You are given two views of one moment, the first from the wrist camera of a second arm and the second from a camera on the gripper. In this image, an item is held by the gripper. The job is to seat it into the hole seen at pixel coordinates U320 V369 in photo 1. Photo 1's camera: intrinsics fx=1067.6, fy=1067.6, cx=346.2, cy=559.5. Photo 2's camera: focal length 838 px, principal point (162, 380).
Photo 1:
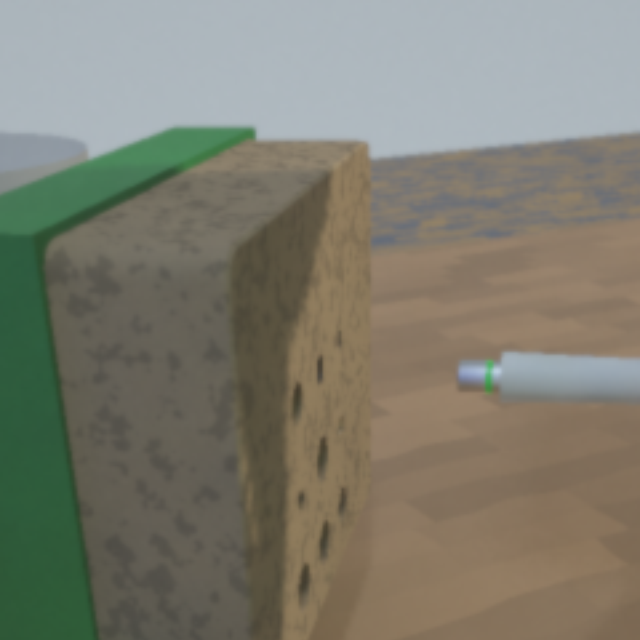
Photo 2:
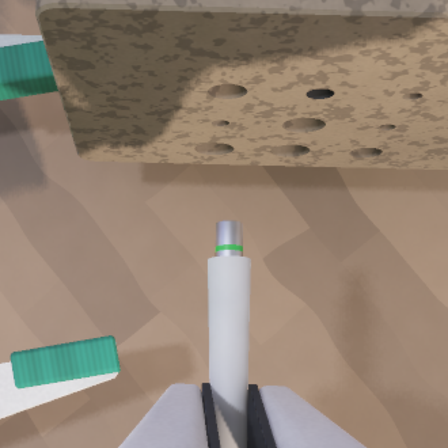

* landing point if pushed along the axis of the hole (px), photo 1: (296, 367)
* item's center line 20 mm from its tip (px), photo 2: (228, 356)
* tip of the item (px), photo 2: (229, 223)
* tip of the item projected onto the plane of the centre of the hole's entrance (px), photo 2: (232, 78)
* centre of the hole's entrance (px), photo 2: (320, 94)

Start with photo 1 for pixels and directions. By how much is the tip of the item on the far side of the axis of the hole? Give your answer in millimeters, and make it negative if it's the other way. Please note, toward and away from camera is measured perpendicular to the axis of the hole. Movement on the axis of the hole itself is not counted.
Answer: -15

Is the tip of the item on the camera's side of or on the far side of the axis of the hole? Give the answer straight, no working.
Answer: camera's side

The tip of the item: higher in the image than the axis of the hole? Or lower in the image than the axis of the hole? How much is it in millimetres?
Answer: 0 mm

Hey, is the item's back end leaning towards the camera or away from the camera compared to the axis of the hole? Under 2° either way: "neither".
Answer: neither
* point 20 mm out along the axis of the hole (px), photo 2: (318, 219)
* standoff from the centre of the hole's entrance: 22 mm
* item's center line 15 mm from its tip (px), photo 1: (575, 379)
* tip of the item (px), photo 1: (459, 375)
